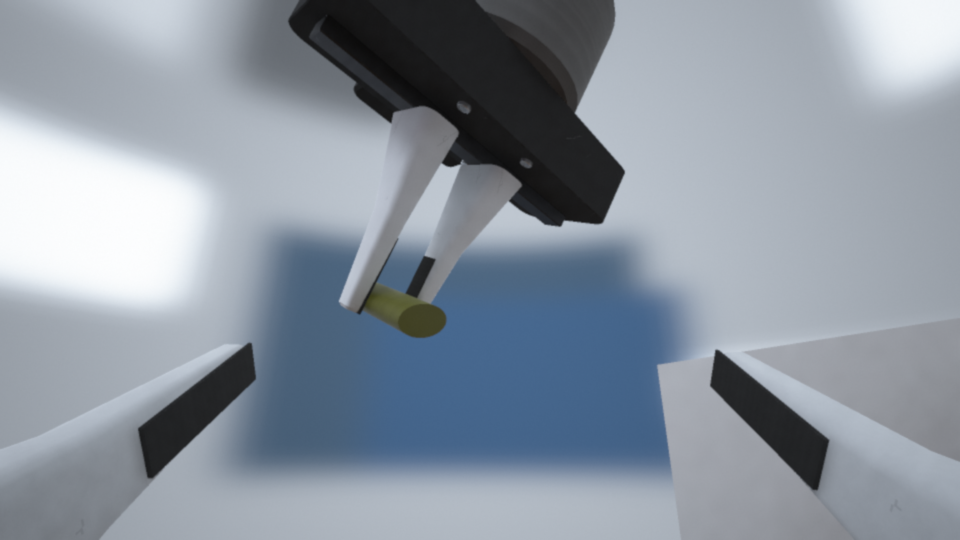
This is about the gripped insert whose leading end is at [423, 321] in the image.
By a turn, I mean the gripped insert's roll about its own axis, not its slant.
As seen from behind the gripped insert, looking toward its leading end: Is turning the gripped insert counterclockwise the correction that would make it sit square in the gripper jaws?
yes

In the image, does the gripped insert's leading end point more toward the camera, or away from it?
toward

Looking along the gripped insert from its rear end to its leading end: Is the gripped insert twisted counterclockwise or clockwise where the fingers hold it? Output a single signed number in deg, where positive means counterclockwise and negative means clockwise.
-19
